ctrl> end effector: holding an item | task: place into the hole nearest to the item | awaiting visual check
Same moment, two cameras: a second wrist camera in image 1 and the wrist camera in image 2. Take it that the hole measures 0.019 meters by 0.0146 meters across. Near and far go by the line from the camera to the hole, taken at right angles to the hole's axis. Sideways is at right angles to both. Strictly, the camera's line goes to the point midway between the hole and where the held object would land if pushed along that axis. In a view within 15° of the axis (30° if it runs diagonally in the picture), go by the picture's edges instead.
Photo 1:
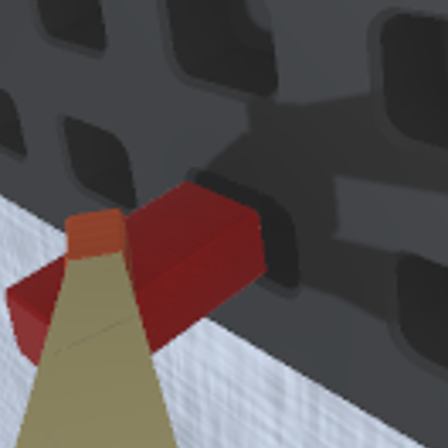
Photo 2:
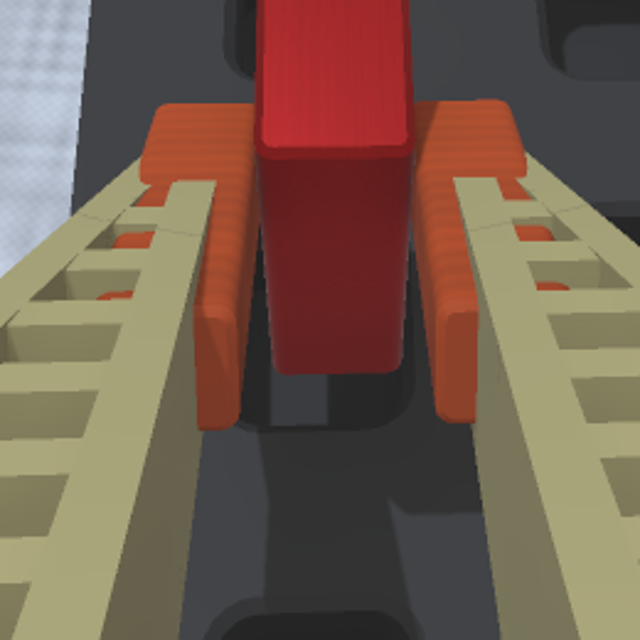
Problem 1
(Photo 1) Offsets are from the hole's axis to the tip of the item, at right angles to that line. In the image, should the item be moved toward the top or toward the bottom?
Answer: Bottom
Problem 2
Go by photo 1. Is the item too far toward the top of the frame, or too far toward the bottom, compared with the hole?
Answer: Too far toward the top
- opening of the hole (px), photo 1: [240, 231]
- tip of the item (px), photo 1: [225, 224]
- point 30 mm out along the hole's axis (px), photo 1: [78, 341]
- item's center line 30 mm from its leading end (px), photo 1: [59, 334]
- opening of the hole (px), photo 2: [313, 313]
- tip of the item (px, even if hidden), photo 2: [336, 295]
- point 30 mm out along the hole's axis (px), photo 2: [305, 111]
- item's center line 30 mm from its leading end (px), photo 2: [334, 86]
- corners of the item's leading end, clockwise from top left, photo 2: [281, 225], [389, 223], [394, 368], [279, 371]
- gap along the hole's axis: 0.19 cm
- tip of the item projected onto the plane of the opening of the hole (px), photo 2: [336, 306]
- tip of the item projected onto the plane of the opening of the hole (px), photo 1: [235, 218]
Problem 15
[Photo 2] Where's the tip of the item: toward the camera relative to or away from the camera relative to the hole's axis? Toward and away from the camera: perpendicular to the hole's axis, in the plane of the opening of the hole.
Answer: away
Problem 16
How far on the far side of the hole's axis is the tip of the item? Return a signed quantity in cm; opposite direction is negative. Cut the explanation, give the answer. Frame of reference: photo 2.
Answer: 0.06
